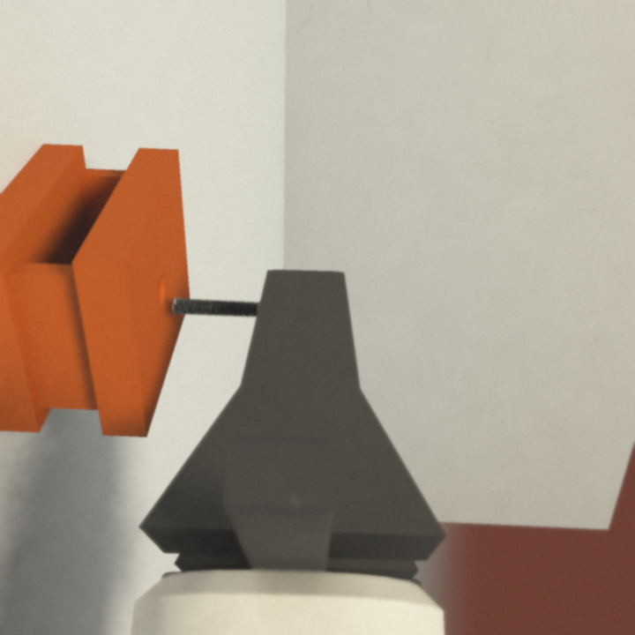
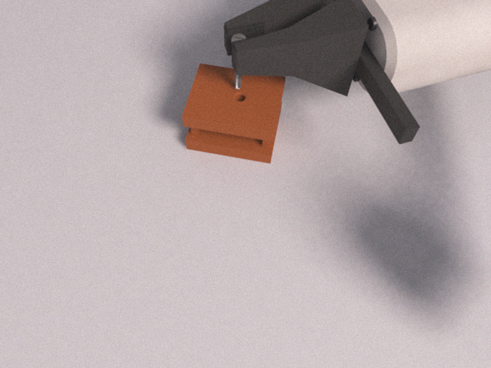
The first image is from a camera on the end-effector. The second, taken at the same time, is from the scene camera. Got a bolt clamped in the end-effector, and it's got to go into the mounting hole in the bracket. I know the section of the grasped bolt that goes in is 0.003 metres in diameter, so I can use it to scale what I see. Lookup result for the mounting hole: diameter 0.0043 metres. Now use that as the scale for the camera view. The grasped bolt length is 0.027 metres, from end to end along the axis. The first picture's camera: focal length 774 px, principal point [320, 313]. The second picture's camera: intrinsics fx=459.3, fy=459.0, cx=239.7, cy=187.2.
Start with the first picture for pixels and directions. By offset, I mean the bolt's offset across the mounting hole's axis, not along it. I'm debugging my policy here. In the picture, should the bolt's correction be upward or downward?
Upward
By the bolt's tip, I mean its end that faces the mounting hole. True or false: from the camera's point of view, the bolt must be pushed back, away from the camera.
False
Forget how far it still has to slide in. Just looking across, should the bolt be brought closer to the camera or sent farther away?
closer
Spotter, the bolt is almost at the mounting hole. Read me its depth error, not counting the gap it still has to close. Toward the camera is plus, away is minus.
-4.0 mm
